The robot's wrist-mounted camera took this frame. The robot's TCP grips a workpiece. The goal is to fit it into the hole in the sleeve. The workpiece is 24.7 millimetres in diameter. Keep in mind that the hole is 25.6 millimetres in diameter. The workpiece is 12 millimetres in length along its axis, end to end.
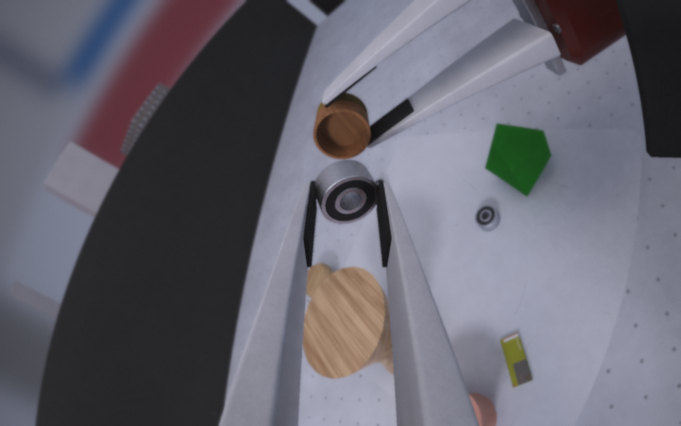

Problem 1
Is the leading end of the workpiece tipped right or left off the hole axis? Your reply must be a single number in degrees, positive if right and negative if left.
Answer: -17

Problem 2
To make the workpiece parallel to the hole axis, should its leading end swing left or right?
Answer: right

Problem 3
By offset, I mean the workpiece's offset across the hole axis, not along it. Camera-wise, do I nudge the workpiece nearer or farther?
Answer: nearer

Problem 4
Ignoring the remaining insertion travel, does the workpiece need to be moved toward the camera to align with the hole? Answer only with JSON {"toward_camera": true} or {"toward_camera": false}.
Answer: {"toward_camera": true}
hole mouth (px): (341, 135)
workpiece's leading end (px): (342, 184)
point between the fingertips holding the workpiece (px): (346, 195)
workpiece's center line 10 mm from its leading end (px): (349, 199)
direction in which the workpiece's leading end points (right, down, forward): [-0.30, -0.66, 0.69]
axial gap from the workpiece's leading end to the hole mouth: 32.9 mm
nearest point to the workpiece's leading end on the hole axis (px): (341, 173)
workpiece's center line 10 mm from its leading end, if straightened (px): (342, 199)
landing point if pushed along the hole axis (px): (342, 145)
